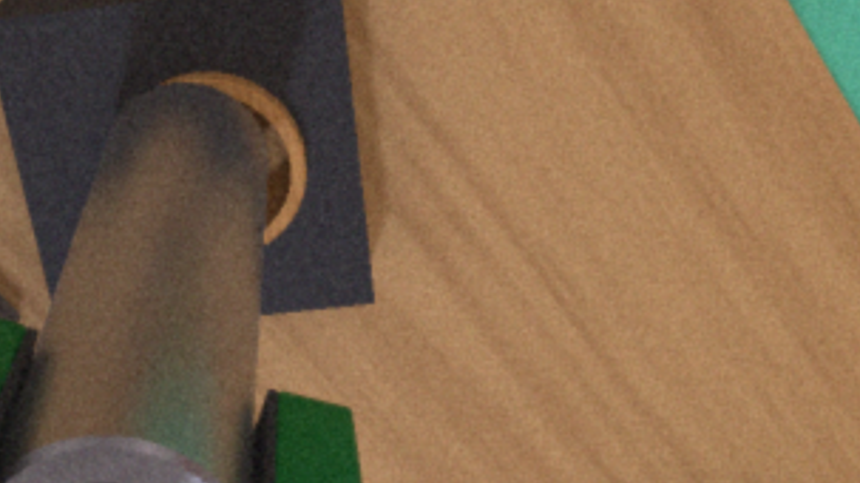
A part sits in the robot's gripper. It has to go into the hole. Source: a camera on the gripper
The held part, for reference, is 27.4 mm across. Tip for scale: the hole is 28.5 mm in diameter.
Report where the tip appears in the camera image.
[187, 158]
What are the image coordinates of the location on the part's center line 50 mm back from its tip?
[157, 314]
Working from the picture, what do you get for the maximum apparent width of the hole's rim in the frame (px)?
165 px
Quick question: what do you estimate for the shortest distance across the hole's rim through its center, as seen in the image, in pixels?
151 px
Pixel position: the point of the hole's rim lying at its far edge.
[193, 245]
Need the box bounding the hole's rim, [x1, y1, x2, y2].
[127, 94, 291, 247]
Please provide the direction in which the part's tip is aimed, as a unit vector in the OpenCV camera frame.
[-0.01, -0.50, 0.86]
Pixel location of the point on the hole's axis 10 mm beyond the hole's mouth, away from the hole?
[204, 196]
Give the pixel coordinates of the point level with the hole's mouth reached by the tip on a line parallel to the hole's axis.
[188, 154]
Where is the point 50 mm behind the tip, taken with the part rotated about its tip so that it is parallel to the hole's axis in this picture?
[154, 296]
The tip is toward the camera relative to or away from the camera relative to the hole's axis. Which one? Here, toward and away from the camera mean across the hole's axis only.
toward
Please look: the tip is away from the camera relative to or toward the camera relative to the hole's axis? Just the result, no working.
toward
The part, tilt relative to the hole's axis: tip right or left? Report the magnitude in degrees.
left, 1 degree
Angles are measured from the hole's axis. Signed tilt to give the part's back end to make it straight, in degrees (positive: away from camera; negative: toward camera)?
-3°
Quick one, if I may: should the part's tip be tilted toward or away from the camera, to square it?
Away
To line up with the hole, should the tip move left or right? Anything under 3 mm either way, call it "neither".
right
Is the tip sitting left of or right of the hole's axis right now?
left
